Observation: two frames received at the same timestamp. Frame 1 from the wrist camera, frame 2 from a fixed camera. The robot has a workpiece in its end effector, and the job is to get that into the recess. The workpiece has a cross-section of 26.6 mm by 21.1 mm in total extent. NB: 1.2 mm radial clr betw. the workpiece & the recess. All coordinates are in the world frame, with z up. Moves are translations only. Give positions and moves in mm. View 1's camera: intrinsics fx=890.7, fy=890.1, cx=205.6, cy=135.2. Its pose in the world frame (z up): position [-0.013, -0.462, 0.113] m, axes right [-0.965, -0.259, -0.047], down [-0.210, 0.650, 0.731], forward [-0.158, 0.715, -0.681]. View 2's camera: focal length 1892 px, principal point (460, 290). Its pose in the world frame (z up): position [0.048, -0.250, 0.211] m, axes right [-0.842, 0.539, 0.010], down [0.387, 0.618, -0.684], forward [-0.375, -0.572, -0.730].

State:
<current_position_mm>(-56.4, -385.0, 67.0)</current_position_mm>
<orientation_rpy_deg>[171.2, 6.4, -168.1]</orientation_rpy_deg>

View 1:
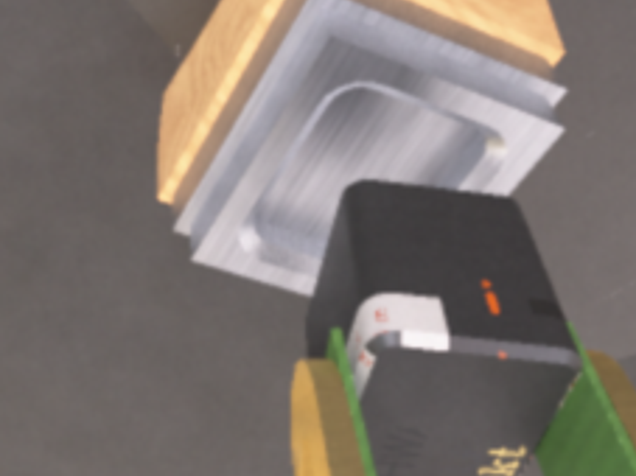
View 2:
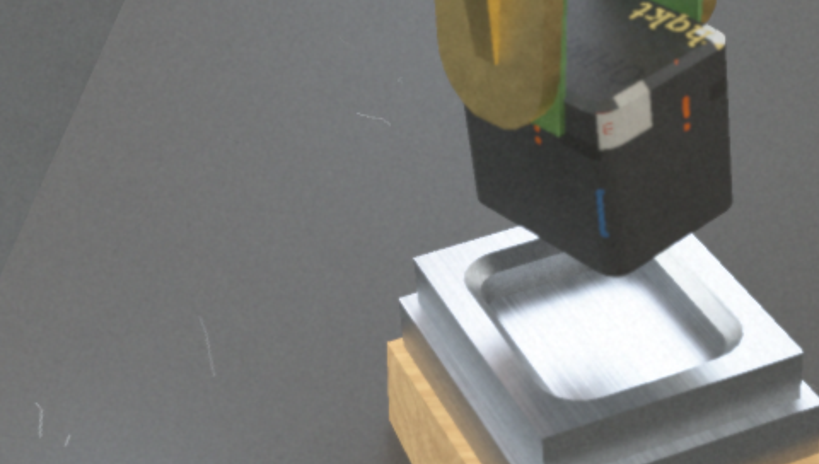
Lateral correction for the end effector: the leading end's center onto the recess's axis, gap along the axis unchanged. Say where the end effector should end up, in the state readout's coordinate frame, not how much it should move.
(-54.6, -383.8, 67.3)
